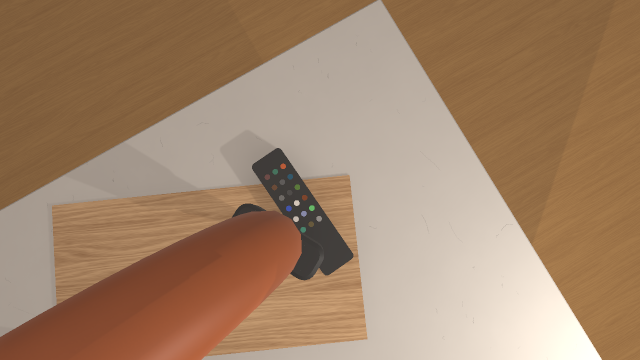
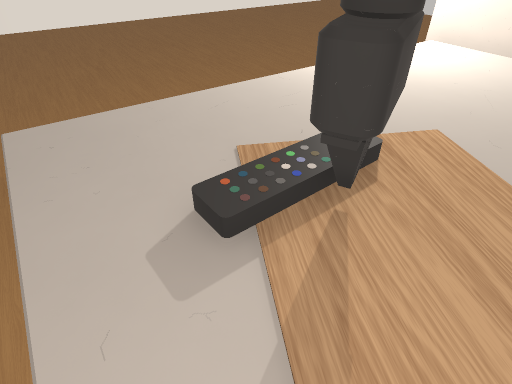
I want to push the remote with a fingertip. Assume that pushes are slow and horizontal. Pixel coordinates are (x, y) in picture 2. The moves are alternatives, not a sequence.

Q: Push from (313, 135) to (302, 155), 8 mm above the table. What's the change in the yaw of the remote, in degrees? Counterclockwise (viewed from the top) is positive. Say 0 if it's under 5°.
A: -10

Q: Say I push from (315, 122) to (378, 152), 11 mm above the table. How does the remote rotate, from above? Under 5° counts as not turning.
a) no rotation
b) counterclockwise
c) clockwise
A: c

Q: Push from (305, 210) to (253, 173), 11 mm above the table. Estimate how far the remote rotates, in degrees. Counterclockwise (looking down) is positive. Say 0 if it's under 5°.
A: -28

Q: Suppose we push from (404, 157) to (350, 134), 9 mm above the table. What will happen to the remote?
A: It slides, and turns counterclockwise by about 20° (seen from above).

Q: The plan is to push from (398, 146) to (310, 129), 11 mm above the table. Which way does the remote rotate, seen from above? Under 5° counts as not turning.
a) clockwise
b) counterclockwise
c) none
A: b

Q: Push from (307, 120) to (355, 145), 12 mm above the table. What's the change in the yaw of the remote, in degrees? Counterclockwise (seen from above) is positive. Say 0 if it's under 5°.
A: -19

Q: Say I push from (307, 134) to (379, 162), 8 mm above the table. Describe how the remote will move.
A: It slides, and turns clockwise by about 35° (seen from above).
